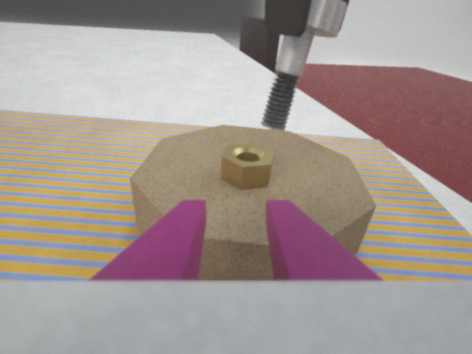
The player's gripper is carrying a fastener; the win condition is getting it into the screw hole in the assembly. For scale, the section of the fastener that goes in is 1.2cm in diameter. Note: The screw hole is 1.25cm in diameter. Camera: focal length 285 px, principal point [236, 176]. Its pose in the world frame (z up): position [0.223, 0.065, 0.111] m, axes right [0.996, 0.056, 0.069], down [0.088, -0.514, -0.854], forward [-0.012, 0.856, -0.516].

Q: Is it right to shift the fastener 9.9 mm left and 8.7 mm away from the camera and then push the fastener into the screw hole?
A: No. Tilt the fastener's top 8 deg left and 9 deg toward the camera, pivoting on its tip. Then make that move, and push it straight in.

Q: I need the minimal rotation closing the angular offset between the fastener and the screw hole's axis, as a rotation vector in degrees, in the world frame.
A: [8, -9, 0]

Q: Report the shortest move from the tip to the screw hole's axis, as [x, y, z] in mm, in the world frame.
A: [-9.3, 9.3, 0.0]

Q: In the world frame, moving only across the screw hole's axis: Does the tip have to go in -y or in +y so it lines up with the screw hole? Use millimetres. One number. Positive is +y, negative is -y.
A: 9.3

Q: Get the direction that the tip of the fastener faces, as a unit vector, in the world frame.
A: [-0.15, -0.14, -0.98]

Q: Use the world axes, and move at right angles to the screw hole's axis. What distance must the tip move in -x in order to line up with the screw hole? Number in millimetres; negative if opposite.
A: 9.3

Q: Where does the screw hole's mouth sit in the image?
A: [248, 154]

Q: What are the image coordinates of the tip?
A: [272, 127]

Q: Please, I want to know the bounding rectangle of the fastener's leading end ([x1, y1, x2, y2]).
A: [260, 123, 284, 131]

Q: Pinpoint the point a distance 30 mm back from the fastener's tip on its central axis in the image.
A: [292, 57]

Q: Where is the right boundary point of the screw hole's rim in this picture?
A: [260, 155]

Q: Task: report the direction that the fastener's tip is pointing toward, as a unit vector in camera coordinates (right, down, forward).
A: [-0.23, 0.89, 0.39]

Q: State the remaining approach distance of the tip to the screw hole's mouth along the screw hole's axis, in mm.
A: 19.3 mm

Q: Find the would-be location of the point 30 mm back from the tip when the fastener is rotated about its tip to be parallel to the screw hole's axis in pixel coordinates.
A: [282, 56]

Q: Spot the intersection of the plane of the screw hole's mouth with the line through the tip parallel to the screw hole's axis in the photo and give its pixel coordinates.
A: [267, 164]
